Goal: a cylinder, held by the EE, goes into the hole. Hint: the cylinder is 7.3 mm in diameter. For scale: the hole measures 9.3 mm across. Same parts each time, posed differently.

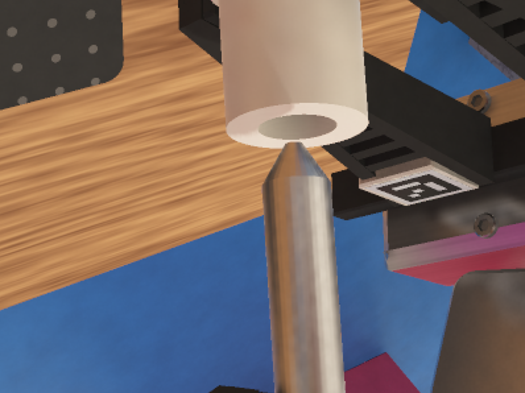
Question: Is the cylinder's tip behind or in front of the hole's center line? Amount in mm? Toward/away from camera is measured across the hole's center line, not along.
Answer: In front, 9.6 mm
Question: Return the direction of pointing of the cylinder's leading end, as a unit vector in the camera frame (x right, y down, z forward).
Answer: [-0.07, -0.99, 0.07]

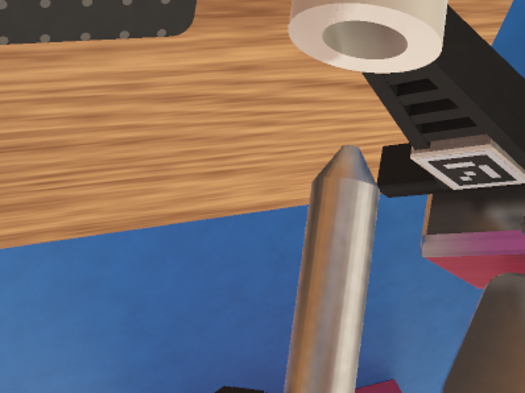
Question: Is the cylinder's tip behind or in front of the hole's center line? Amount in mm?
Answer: 0.0 mm
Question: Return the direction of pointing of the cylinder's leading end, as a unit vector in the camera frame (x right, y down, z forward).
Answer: [0.13, -0.99, 0.09]

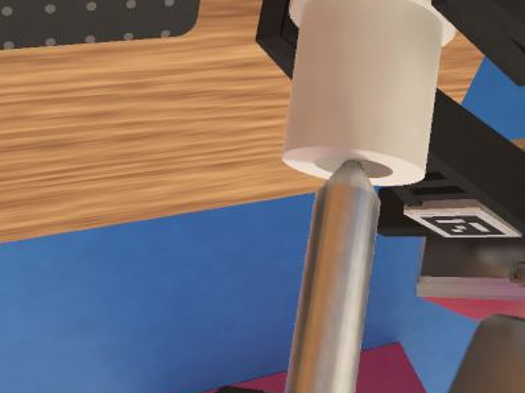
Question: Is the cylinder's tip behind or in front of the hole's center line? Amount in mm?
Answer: In front, 3.4 mm
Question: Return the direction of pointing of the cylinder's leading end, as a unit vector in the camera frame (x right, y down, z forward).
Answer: [0.14, -0.96, 0.25]

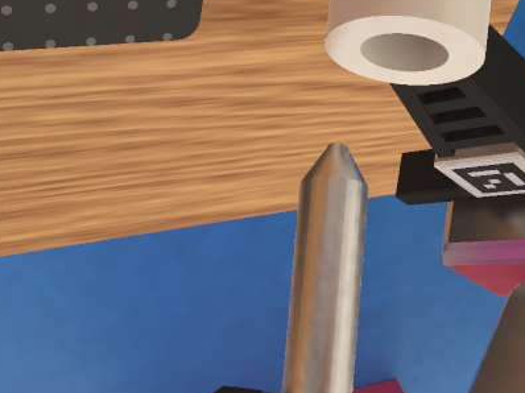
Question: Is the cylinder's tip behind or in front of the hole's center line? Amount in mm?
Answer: Behind, 2.4 mm
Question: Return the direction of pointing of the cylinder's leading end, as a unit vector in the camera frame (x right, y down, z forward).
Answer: [0.08, -0.99, 0.09]

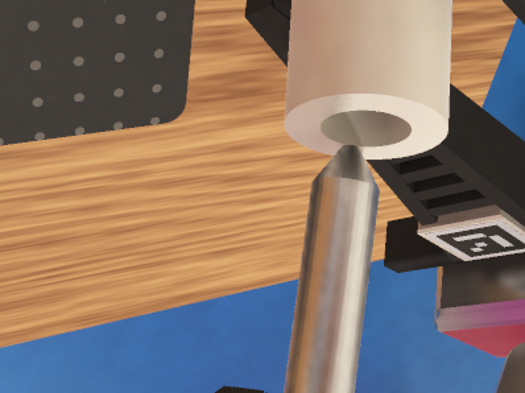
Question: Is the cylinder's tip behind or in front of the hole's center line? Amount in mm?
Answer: Behind, 4.1 mm
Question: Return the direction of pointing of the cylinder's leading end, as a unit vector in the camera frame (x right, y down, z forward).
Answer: [0.13, -0.99, 0.09]

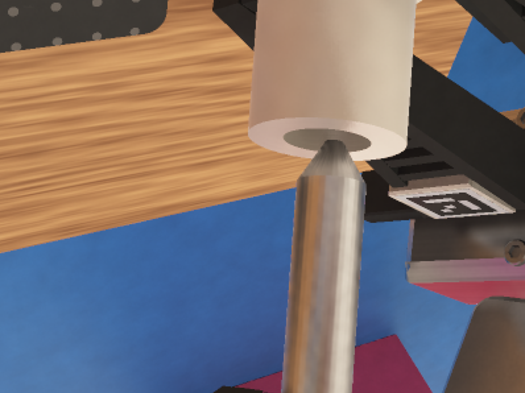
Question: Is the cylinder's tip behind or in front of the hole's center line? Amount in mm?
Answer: In front, 0.4 mm
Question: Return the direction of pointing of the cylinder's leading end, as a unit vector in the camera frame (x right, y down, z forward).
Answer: [0.07, -1.00, 0.04]

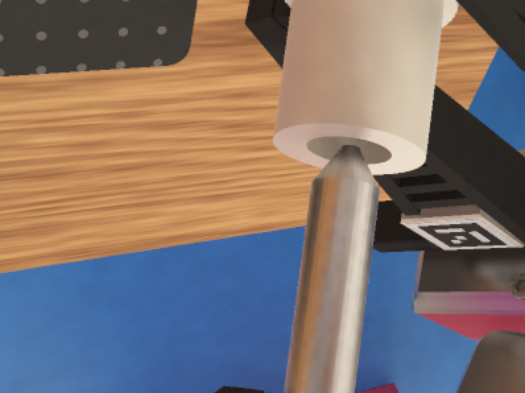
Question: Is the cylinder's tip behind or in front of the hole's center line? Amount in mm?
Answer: In front, 1.7 mm
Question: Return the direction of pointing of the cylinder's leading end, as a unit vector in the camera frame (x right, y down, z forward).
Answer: [0.13, -0.99, 0.09]
